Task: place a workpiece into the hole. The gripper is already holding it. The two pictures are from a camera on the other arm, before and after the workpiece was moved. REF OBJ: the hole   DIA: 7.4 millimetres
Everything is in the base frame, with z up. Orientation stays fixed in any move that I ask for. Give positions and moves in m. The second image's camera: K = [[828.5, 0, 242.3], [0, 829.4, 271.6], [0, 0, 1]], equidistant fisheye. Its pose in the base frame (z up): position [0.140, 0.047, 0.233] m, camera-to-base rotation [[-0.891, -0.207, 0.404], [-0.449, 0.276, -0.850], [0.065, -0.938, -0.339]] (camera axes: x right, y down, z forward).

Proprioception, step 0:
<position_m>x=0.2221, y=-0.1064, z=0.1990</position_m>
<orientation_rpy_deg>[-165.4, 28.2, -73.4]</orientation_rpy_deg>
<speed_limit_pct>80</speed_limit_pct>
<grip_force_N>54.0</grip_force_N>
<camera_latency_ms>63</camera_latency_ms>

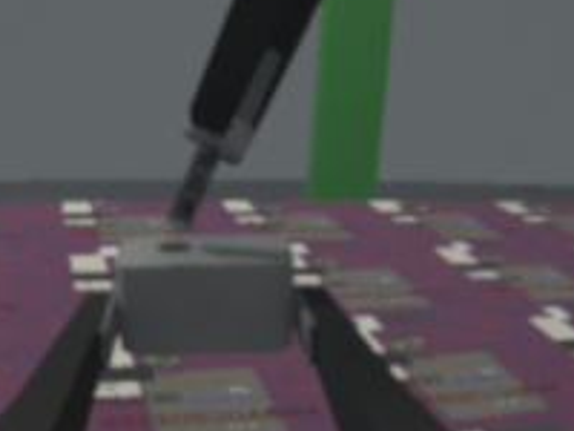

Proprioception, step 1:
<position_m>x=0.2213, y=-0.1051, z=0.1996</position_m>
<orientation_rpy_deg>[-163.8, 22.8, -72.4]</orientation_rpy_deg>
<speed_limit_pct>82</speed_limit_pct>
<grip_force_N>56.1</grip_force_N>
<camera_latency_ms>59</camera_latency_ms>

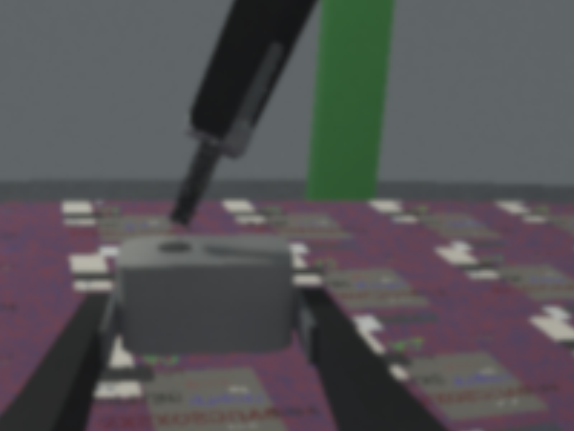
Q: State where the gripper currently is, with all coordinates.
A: x=0.2213, y=-0.1051, z=0.1996
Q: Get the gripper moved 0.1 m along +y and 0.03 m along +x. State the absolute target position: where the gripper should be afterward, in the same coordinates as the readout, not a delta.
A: x=0.2513, y=-0.0051, z=0.1996
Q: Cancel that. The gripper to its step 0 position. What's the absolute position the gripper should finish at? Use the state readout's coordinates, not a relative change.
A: x=0.2221, y=-0.1064, z=0.1990
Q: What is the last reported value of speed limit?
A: 82%
